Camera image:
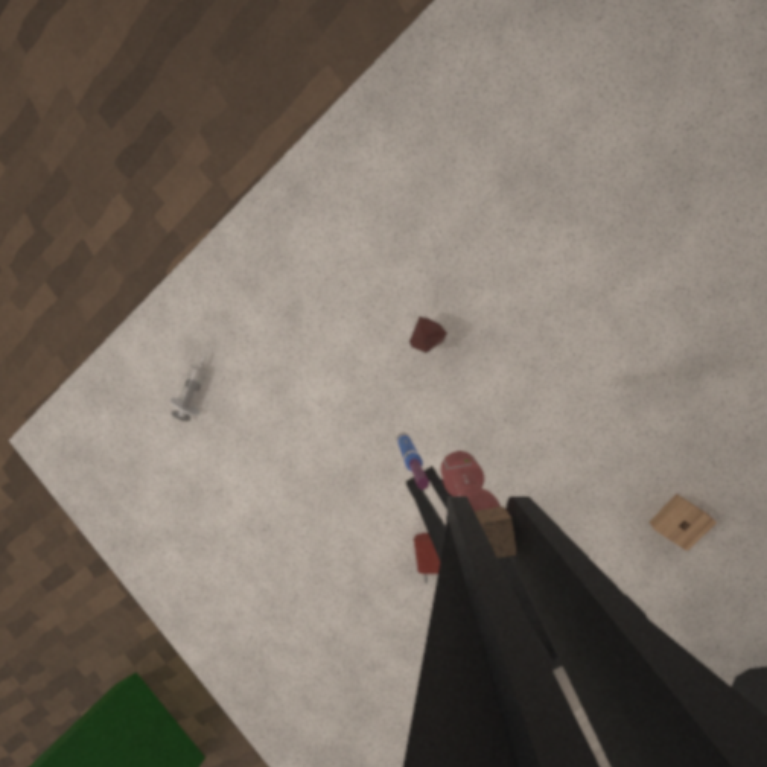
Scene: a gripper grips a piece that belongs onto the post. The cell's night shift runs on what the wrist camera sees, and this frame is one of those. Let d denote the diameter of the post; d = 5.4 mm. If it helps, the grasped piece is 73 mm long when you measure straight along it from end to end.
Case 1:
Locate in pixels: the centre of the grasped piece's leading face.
[459, 468]

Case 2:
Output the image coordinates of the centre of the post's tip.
[423, 483]

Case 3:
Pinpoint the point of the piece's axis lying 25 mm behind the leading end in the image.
[467, 486]

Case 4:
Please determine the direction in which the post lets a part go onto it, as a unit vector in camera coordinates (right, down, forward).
[-0.02, -0.17, 0.98]

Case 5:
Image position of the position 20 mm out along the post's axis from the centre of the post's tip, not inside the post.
[428, 495]

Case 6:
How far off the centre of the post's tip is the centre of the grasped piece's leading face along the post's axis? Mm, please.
Unclear from nearly end-on: roughly 0 to 10 mm. A side view would help.

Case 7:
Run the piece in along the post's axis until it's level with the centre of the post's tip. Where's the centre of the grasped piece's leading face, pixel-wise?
[456, 465]

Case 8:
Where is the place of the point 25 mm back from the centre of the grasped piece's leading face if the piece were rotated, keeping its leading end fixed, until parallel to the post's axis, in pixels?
[471, 482]

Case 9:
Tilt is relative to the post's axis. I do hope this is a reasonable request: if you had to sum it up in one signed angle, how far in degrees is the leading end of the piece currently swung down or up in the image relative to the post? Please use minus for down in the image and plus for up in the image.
+4°

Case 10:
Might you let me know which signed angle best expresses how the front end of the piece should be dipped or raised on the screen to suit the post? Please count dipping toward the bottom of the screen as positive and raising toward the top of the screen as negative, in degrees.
+4°

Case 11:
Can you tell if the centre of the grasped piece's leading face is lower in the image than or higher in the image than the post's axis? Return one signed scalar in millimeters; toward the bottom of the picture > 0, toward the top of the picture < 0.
-7.9

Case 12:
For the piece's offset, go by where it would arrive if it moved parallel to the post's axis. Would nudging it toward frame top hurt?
Yes

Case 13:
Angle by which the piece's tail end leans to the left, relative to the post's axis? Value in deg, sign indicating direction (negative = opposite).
+3

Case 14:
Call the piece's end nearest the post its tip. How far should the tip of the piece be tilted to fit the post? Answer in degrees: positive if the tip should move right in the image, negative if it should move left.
-3°

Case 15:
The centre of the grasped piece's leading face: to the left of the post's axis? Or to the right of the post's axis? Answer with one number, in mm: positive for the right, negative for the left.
+14.2

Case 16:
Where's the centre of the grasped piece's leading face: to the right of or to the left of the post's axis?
Right

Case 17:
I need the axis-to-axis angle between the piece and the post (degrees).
5°
